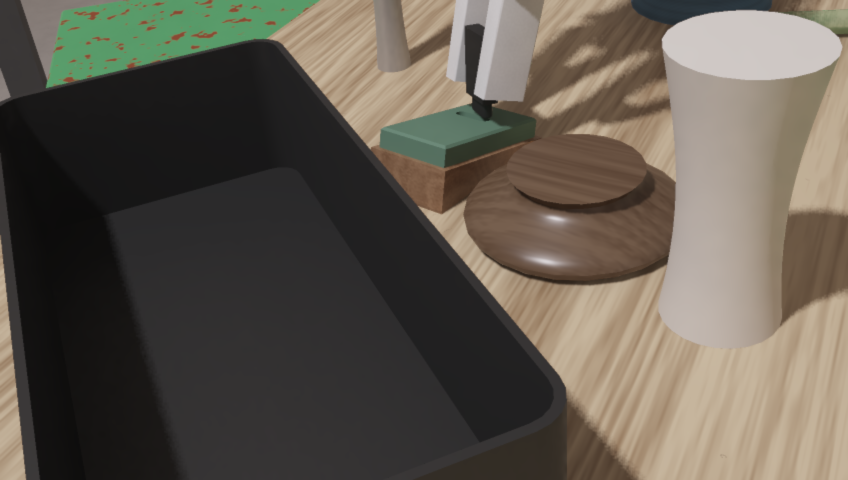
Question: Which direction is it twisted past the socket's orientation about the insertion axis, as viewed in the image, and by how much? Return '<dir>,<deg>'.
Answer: clockwise,29
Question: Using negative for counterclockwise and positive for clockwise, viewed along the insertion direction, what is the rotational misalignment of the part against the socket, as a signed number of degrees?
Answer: +29°
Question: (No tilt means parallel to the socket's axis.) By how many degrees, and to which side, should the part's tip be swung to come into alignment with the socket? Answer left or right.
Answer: 6 degrees, left
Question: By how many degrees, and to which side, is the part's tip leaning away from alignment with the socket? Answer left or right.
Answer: 6 degrees, right
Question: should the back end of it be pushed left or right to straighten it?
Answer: right
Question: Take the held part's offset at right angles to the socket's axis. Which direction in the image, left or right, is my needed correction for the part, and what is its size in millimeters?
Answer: Left, 3.5 mm
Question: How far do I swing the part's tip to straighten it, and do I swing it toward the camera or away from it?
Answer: 6°, toward the camera
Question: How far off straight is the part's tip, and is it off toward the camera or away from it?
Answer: 6°, away from the camera
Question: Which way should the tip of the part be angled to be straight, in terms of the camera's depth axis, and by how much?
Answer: Toward the camera, 6°
